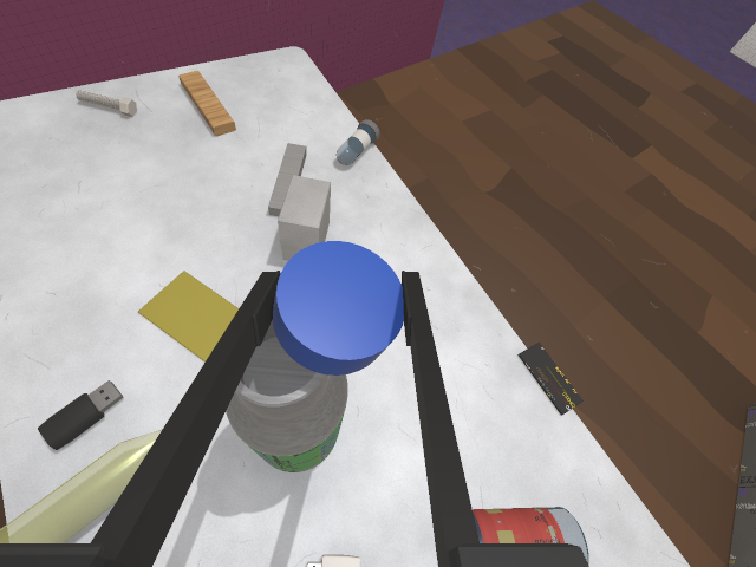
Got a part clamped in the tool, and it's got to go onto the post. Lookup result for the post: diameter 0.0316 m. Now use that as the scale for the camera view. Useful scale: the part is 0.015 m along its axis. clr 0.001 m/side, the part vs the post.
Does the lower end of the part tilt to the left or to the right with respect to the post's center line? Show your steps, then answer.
Lower end at (333,317)
10 mm back along its center line: (340,303)
If it were straight, that would be at (334,302)
The difference has a component of 6.0 px to the right
At about 3.51 px/mm, that's 6.0 / 3.51 = 1.7 mm
Its tail end leans asin(1.7 / 10) = 10° that way, so its lower end points to the left
Answer: left
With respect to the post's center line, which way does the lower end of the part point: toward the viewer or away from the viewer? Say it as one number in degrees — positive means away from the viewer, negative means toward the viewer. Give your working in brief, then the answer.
Lower end at (333,317)
10 mm back along its center line: (340,303)
If it were straight, that would be at (334,302)
The difference has a component of 0.9 px toward the viewer
At about 3.15 px/mm, that's 0.9 / 3.15 = 0.3 mm
Its tail end leans asin(0.3 / 10) = 2° that way, so its lower end points away from the viewer
Answer: 2
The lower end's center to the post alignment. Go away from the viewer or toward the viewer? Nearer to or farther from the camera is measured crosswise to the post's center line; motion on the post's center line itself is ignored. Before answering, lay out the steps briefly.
Lower end at (333,317), post at (278,352)
Gap along the axis ≈ 4.5 mm
Pushed straight on, it lands at (333,322)
Its miss has a component of 24.2 px away from the viewer
Scale that way ≈ 3.04 px/mm
Offset = 24.2 / 3.04 = 8.0 mm
Answer: toward
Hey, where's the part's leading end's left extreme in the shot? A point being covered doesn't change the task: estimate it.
(272,318)
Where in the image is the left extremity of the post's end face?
(224,357)
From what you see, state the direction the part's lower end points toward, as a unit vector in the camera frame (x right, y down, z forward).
[-0.30, 0.47, 0.83]
